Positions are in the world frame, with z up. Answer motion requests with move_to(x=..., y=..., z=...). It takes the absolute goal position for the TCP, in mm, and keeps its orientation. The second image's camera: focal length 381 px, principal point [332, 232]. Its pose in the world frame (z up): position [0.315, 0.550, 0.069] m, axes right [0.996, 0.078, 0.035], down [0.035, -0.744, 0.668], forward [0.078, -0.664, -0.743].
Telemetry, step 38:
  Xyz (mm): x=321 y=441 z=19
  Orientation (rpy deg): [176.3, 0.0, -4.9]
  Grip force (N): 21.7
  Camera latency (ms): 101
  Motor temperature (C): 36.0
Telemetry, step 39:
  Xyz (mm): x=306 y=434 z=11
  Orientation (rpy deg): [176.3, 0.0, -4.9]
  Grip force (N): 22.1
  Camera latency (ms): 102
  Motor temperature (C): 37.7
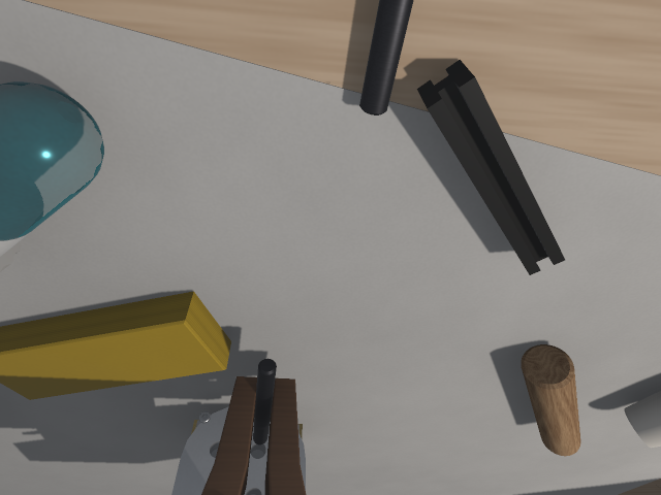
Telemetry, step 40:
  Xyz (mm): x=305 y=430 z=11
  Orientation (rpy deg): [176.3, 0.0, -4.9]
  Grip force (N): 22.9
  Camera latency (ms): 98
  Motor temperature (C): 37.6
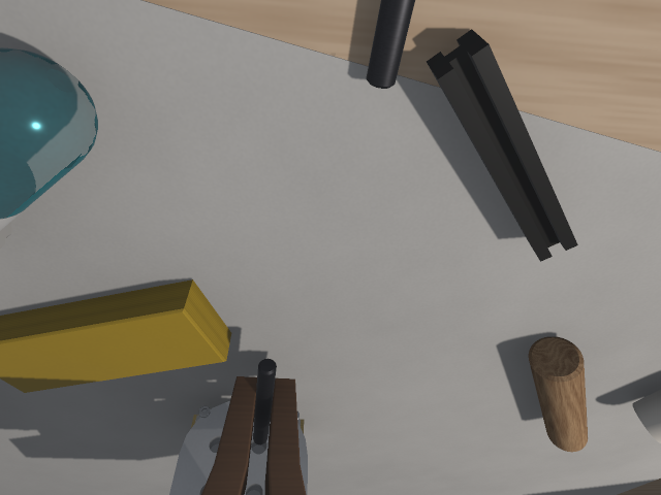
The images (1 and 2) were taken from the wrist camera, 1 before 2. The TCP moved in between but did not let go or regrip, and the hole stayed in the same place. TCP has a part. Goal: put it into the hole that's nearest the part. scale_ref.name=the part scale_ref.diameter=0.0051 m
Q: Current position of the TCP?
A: x=305 y=430 z=11
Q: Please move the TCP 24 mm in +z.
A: move_to(x=305, y=430, z=35)
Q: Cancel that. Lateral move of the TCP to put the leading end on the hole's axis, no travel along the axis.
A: move_to(x=305, y=430, z=11)
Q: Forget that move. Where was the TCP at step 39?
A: x=306 y=434 z=11
